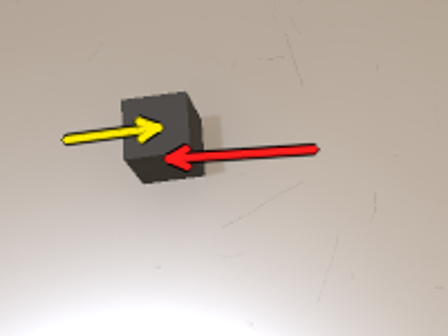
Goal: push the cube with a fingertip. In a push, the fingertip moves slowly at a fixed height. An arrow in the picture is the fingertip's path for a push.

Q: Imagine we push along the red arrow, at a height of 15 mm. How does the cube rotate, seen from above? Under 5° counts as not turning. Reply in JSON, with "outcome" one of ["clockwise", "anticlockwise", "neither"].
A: {"outcome": "clockwise"}
